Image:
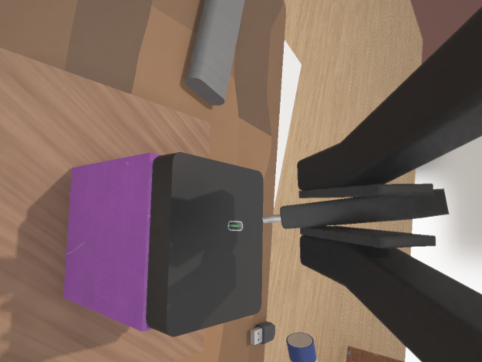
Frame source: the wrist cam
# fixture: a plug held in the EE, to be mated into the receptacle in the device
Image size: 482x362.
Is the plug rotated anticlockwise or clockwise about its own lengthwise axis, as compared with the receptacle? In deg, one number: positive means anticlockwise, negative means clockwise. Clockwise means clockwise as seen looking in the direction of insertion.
4

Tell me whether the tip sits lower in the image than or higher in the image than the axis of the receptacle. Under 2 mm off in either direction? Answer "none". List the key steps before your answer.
Tip at [266, 219], receptacle at [235, 225]
Gap along the axis ≈ 12.9 mm
Pushed straight in, it lands at [235, 218]
Its miss has a component of 7.4 px toward the top of the picture
Scale that way ≈ 2.69 px/mm
Offset = 7.4 / 2.69 = 2.8 mm
Answer: higher

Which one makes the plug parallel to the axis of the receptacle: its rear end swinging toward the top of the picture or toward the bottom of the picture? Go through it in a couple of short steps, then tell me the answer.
Tip at [266, 219]
30 mm back along its center line: [367, 209]
If it were straight, that would be at [365, 221]
The difference has a component of 12.9 px toward the top of the picture
At about 3.55 px/mm, that's 12.9 / 3.55 = 3.6 mm
Its rear end leans asin(3.6 / 30) = 7° that way, so its tip points toward the bottom of the picture
Answer: down

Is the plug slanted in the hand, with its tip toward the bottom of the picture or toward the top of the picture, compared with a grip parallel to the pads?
down

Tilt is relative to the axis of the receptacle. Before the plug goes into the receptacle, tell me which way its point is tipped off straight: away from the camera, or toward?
Toward

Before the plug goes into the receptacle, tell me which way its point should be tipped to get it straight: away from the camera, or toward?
Away
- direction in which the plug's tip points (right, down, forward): [-0.76, 0.15, 0.64]
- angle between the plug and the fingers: 44 degrees
